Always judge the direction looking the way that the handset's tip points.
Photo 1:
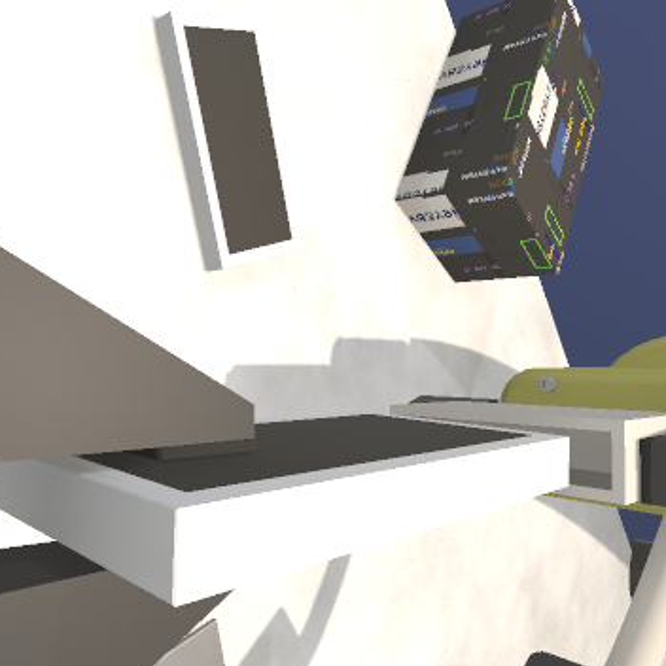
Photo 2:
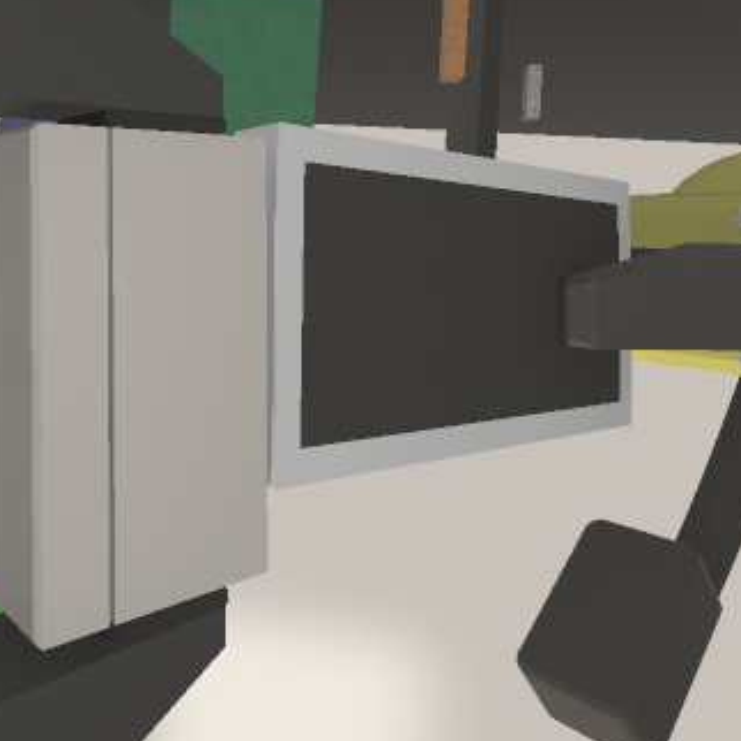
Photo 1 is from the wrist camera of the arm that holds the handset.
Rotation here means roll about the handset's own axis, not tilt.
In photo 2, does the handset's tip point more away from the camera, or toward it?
toward
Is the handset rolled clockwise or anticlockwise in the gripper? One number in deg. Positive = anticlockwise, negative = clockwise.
-2.5
